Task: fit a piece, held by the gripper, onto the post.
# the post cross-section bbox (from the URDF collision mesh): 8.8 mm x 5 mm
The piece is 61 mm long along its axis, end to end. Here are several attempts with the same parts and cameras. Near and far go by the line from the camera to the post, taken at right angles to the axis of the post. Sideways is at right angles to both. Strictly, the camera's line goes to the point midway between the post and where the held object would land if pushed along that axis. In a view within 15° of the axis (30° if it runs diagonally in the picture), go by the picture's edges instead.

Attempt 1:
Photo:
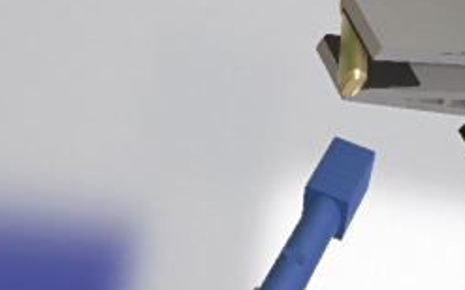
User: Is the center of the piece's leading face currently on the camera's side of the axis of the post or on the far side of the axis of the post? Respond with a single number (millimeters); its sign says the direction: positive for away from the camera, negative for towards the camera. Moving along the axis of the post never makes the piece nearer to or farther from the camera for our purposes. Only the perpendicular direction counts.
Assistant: 1.5
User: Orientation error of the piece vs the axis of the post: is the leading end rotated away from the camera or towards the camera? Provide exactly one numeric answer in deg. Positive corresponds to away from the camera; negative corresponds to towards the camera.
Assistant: 3
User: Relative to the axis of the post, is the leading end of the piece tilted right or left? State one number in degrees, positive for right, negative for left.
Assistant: 21
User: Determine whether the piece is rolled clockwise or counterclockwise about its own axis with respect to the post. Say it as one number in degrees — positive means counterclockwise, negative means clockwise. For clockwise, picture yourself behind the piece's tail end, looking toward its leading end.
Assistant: 22

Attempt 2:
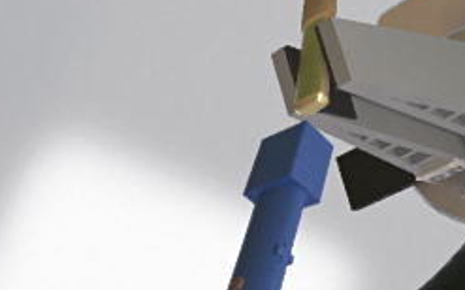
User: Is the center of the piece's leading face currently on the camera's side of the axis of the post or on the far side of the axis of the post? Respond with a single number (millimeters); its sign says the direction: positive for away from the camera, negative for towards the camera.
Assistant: -3.6
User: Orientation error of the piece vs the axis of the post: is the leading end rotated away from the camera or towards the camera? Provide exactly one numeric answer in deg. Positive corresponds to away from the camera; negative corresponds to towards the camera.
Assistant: -2
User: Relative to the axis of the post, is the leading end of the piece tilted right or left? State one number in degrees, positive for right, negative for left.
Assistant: 8
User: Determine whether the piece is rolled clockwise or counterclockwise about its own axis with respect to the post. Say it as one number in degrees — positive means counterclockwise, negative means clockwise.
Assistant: 0

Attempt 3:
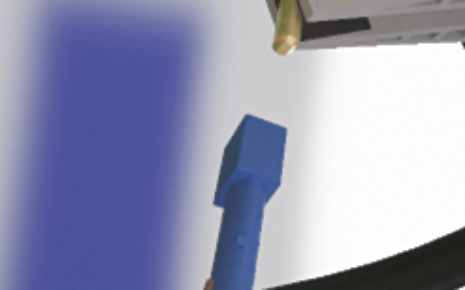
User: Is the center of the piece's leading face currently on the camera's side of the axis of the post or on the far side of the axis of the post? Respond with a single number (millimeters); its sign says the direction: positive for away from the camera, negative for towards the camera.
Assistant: -2.6
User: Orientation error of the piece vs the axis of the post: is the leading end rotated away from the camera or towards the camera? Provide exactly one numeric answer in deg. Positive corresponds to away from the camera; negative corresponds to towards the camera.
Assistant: 20
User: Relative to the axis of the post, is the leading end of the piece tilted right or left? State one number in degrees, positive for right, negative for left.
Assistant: -1
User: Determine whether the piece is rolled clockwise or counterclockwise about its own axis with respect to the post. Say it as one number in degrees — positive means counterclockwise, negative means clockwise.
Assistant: -2

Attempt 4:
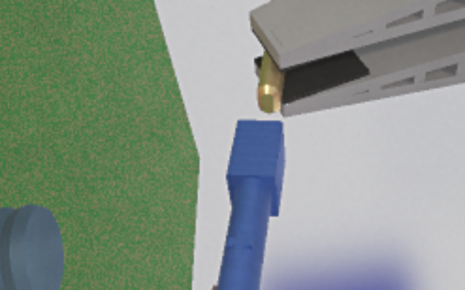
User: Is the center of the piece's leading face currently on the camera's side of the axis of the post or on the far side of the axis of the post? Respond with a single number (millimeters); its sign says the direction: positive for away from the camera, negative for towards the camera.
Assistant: 0.2
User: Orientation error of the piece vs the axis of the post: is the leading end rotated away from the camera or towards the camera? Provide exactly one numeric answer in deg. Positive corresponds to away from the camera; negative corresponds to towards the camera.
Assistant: 0
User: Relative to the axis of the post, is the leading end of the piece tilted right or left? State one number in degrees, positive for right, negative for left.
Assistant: 0
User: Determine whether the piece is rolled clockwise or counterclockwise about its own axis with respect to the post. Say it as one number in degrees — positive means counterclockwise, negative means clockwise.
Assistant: 0

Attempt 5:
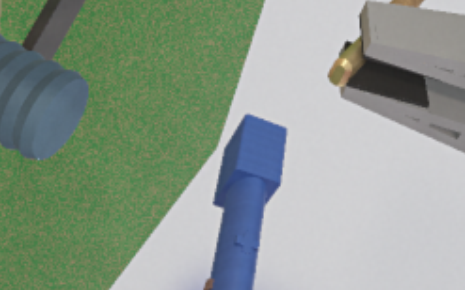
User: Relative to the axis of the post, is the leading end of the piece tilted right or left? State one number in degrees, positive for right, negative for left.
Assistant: -26
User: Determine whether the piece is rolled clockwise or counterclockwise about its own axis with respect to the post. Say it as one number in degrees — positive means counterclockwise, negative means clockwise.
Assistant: -6
